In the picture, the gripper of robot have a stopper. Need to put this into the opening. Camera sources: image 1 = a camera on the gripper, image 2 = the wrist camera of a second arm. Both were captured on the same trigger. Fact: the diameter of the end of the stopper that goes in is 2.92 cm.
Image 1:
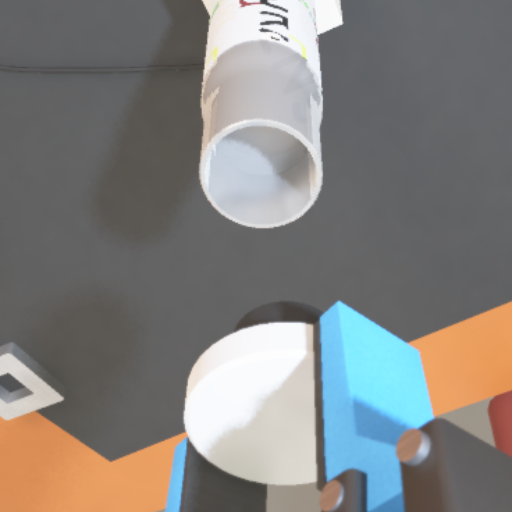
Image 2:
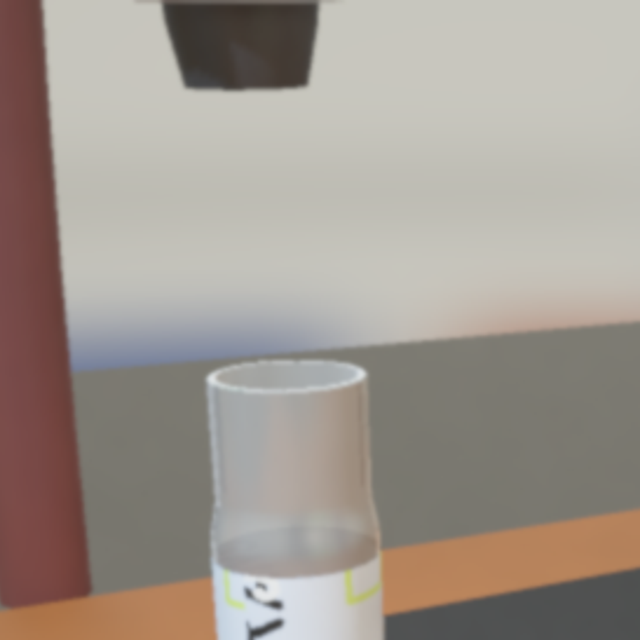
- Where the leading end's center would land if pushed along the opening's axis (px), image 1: (283, 191)
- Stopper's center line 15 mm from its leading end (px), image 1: (286, 392)
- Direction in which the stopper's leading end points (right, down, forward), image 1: [-0.03, -0.77, 0.64]
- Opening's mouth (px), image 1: (261, 178)

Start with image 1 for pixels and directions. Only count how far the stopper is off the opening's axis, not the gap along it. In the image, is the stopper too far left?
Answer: No

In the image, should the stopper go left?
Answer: Yes
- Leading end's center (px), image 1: (286, 343)
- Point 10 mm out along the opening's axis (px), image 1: (260, 201)
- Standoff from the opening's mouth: 55.7 mm
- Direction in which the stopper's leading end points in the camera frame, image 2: [0.00, 0.93, 0.38]
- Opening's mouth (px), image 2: (287, 375)
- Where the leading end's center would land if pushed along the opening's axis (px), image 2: (263, 370)

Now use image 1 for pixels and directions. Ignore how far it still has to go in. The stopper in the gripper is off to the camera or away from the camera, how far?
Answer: Away from the camera, 4.0 mm.
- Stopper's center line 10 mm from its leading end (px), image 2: (243, 31)
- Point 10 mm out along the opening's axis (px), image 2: (284, 326)
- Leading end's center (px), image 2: (246, 86)

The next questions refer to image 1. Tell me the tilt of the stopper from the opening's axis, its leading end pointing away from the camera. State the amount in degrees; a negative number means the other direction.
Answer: +3

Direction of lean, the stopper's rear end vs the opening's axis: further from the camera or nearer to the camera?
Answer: Nearer
